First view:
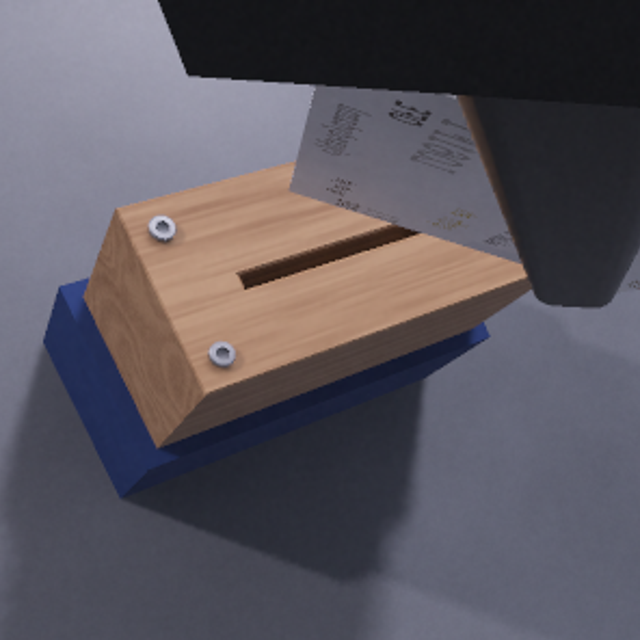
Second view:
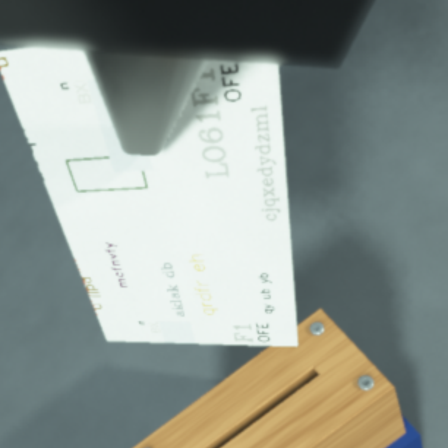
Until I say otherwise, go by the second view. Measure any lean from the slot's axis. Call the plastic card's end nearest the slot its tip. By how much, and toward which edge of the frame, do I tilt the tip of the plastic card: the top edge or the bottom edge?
16° toward the top edge

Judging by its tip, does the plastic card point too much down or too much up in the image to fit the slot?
down

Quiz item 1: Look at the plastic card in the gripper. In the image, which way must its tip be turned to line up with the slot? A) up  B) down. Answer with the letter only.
A

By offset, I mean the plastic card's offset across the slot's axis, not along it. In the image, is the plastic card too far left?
Yes

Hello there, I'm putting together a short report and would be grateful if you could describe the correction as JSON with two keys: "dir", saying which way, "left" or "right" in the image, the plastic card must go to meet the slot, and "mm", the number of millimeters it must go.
{"dir": "right", "mm": 2}

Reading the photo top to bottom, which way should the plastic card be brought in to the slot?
Toward the bottom

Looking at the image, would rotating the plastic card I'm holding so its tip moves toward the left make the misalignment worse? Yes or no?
Yes

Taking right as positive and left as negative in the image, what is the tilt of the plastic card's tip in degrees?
-11°

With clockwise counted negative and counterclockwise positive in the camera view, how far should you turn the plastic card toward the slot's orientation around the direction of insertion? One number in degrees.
+37°
